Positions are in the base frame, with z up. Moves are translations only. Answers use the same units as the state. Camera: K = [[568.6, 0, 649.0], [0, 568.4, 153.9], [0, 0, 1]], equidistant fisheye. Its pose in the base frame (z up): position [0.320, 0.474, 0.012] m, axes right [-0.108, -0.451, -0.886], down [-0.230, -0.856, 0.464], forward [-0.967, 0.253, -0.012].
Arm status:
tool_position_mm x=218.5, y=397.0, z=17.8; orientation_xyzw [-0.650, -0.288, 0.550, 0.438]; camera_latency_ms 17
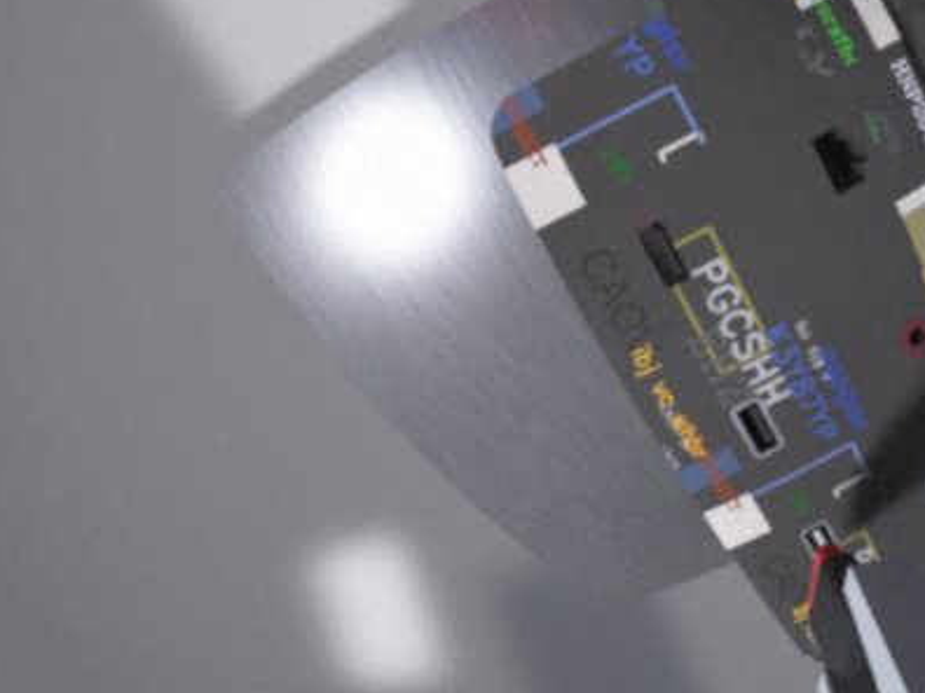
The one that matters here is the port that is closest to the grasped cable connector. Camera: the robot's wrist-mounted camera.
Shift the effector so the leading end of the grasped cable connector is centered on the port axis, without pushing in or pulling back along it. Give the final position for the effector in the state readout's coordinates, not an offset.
x=217.2, y=392.2, z=15.0
